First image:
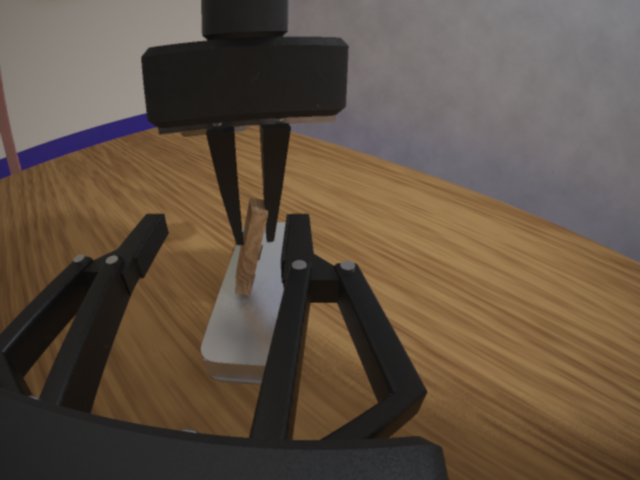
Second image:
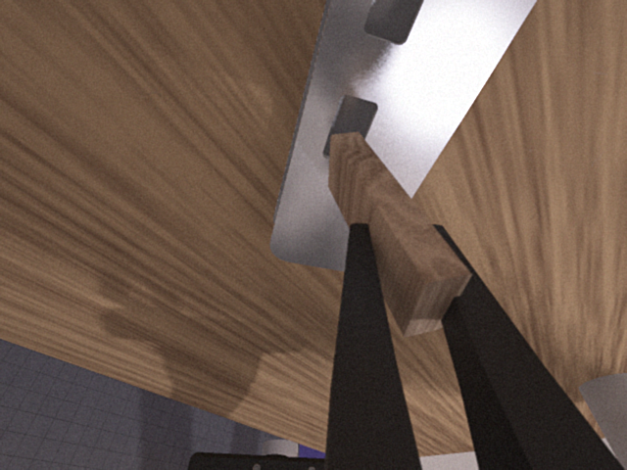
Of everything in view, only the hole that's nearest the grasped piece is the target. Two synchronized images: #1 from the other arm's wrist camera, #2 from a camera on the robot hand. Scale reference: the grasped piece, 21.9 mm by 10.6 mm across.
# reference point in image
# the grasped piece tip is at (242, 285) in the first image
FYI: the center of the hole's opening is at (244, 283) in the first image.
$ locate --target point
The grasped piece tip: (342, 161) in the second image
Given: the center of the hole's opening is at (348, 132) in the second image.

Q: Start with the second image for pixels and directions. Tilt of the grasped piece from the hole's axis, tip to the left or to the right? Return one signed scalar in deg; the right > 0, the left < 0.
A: -14.7
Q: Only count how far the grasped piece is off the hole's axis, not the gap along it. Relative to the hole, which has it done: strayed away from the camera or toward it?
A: away
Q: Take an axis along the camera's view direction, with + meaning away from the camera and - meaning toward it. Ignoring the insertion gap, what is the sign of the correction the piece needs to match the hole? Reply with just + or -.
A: -
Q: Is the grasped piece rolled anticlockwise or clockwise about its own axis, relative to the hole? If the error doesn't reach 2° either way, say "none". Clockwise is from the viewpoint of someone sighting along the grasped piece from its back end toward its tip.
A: Anticlockwise
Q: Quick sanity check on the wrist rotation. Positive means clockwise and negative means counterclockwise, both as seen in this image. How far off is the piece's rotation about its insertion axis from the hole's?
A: -14.0°
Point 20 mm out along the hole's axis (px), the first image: (242, 262)
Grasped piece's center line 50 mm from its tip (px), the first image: (254, 225)
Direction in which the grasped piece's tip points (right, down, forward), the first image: [-0.26, 0.86, 0.44]
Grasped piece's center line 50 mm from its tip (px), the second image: (404, 259)
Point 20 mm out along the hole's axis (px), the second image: (353, 163)
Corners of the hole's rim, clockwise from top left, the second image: (342, 93), (380, 103), (354, 165), (321, 157)
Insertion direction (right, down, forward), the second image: [0.00, -0.72, 0.70]
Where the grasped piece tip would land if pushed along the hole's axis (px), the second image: (342, 153)
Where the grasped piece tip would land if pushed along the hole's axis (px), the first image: (243, 290)
